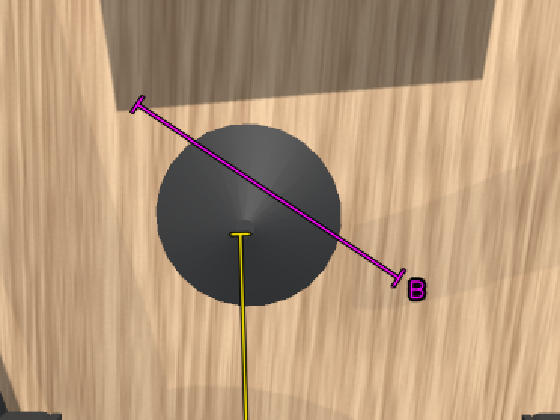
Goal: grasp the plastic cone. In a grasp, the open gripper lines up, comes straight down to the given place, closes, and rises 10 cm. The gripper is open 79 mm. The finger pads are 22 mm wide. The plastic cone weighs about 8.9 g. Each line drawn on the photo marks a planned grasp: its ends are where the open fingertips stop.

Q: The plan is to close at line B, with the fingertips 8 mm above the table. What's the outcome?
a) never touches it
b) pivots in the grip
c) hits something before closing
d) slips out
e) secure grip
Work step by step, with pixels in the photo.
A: Open fingertips: [137, 104] and [398, 278]
Way in: clear.
The fingers overlap it by 6 mm from their tips.
They meet a corner or a slope.
That's too steep for friction to hold.
Answer: d
